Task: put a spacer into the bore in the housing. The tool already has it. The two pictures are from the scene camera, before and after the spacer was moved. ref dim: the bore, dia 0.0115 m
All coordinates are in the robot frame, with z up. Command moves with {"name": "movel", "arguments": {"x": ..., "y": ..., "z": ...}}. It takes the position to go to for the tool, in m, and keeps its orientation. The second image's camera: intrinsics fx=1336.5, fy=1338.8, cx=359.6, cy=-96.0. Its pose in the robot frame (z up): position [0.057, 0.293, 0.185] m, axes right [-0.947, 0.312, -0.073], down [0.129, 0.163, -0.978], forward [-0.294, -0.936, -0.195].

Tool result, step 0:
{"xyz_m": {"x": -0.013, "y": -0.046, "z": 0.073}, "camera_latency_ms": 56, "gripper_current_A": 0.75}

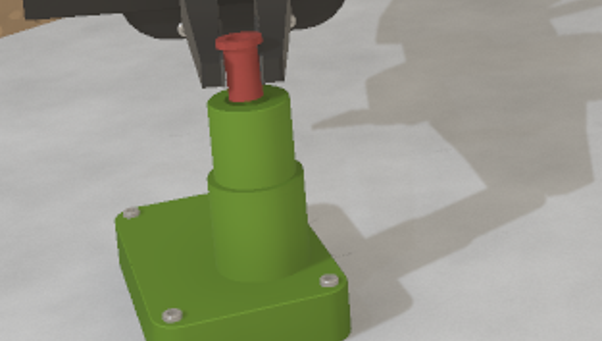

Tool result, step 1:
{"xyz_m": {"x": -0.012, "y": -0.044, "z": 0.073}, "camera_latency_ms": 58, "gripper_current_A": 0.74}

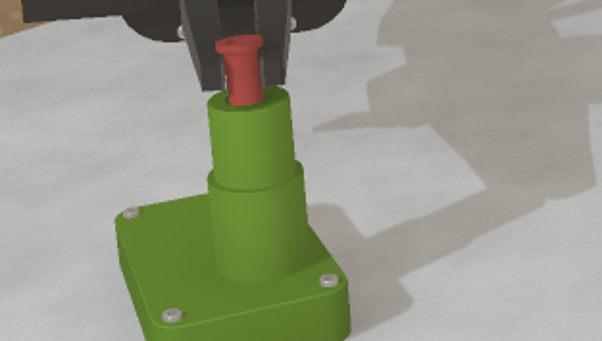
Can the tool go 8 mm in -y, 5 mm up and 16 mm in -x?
{"name": "movel", "arguments": {"x": -0.028, "y": -0.052, "z": 0.078}}
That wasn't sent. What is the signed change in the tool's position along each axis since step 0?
{"x": 0.001, "y": 0.002, "z": 0.000}
